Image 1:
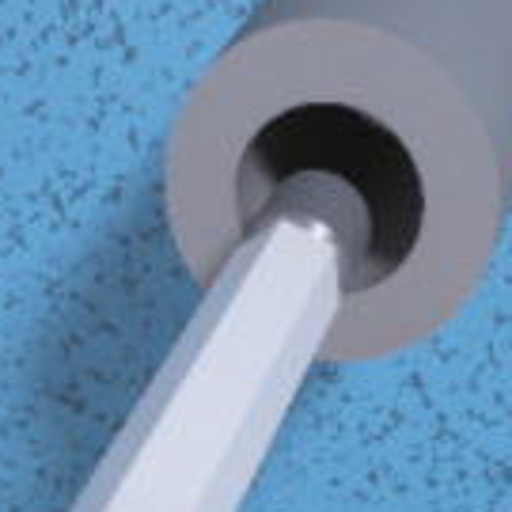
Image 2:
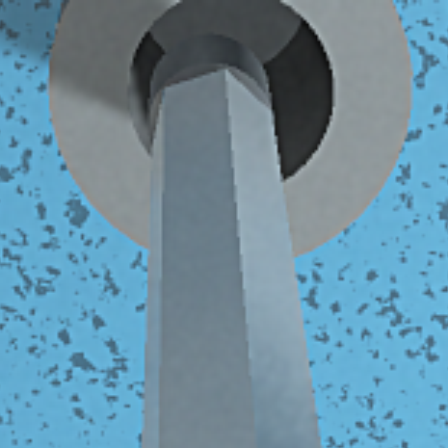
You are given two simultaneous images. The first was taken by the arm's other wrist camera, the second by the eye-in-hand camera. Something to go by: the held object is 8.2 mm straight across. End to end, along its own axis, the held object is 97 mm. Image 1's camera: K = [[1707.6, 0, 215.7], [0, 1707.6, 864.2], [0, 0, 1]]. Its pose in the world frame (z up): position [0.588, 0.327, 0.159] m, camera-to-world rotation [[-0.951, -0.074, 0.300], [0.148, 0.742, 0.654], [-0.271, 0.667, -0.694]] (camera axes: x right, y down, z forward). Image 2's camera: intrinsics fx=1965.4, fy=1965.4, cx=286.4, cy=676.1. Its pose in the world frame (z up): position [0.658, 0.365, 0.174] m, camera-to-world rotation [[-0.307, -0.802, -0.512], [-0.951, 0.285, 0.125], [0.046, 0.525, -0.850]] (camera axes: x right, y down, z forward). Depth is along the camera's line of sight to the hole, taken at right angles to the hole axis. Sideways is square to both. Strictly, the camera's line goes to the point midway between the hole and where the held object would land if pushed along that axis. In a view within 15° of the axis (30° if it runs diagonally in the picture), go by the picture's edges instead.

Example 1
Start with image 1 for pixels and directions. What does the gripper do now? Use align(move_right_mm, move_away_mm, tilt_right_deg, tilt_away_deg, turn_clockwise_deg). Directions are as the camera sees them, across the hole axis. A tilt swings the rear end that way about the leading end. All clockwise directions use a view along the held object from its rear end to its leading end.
align(-0.1, -1.6, 0, 0, 0)
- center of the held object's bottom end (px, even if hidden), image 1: (319, 221)
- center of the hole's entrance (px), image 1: (328, 201)
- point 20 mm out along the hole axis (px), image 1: (260, 321)
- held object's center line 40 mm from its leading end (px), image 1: (163, 495)
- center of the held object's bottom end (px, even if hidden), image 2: (209, 90)
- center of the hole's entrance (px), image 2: (231, 94)
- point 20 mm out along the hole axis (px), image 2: (238, 184)
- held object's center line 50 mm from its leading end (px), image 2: (224, 374)
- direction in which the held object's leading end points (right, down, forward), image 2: [-0.05, -0.53, 0.85]
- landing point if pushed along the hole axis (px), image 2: (209, 90)
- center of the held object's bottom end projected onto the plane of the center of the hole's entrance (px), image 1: (319, 220)
